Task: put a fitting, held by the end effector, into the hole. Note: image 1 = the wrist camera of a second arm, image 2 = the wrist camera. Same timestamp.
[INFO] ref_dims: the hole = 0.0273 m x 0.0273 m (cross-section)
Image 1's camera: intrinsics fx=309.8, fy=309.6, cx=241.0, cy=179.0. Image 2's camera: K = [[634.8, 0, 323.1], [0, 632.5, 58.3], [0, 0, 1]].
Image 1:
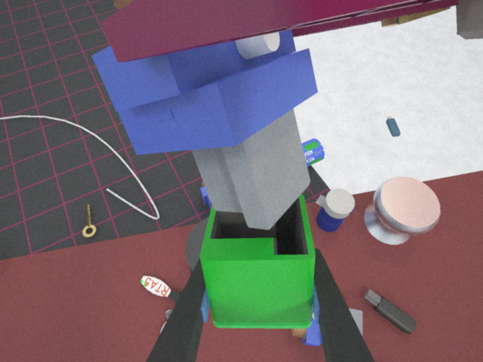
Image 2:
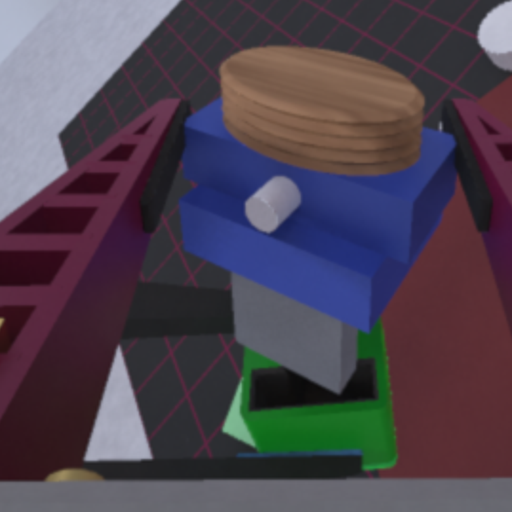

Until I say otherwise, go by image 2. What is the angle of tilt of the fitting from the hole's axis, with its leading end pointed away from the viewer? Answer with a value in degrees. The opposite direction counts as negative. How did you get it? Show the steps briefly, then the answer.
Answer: Leading end at (317, 327)
50 mm back along its center line: (317, 145)
If it were straight, that would be at (278, 184)
The difference has a component of 33.0 px away from the viewer
At about 3.71 px/mm, that's 33.0 / 3.71 = 8.9 mm
Its back end leans asin(8.9 / 50) = 10° that way, so its leading end points toward the viewer
So: -10
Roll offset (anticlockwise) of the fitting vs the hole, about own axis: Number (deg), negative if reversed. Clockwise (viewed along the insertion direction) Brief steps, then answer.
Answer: Across its leading end, its midline runs from (272, 306) to (366, 350)
Matched to the hole, that would run from (262, 327) to (371, 327)
So it's rolled about 31° clockwise
So: -31
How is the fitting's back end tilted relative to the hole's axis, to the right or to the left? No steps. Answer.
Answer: Right
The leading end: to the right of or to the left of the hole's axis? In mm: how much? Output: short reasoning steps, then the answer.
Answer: Leading end at (317, 327), hole at (312, 342)
Gap along the axis ≈ 6.2 mm
Pushed straight in, it lands at (320, 341)
Its miss has a component of 8.5 px to the right
Scale that way ≈ 4.21 px/mm
Offset = 8.5 / 4.21 = 2.0 mm
So: Right, 2.0 mm
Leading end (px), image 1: (256, 203)
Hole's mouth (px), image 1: (257, 222)
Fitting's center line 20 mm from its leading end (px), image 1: (238, 145)
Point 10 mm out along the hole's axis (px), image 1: (255, 197)
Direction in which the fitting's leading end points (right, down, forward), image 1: [0.29, 0.89, 0.35]
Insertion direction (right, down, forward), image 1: [0.08, 0.86, 0.51]
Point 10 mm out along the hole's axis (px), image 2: (306, 320)
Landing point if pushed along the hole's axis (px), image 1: (257, 218)
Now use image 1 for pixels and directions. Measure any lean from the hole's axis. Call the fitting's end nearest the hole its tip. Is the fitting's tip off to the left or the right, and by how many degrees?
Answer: The right, 12°
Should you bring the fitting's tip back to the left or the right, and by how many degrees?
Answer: The left, 12°
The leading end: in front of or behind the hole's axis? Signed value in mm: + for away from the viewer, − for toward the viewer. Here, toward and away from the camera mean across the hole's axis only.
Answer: +2.0
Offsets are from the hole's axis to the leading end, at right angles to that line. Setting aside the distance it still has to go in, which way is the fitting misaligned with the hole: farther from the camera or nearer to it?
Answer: Farther
